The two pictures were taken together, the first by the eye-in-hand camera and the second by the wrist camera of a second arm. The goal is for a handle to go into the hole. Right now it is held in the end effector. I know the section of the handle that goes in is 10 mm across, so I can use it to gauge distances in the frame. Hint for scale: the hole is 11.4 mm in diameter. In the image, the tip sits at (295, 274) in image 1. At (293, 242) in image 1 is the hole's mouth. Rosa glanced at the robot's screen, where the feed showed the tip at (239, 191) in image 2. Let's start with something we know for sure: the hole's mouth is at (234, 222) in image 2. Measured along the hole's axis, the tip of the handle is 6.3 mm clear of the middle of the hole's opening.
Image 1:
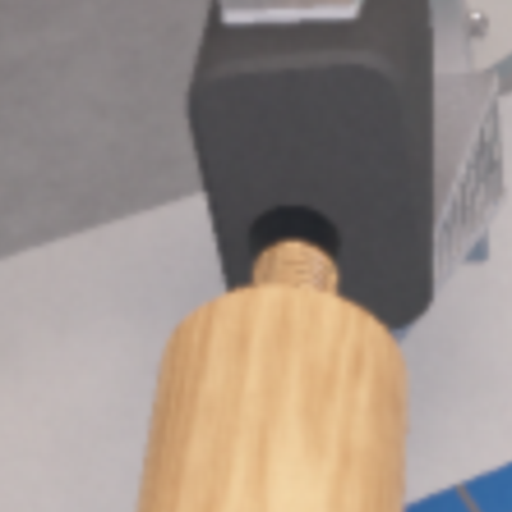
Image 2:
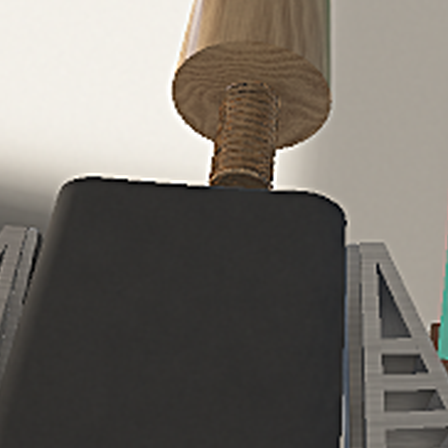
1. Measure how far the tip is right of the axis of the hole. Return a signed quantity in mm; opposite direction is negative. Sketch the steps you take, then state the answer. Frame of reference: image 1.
Tip at (295, 274), hole at (293, 242)
Gap along the axis ≈ 6.3 mm
Pushed straight in, it lands at (298, 242)
Its miss has a component of 4.8 px right
Scale that way ≈ 8.23 px/mm
Offset = 4.8 / 8.23 = 0.6 mm
Answer: 0.6

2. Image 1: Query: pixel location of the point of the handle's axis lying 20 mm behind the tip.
(283, 385)

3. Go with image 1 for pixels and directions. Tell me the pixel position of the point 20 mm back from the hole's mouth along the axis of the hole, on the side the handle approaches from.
(281, 348)

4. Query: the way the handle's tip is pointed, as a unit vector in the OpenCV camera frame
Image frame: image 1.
[0.03, -0.61, 0.79]

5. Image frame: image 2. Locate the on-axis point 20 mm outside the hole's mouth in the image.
(247, 123)

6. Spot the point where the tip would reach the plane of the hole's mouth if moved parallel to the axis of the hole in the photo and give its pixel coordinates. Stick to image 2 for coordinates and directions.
(235, 224)
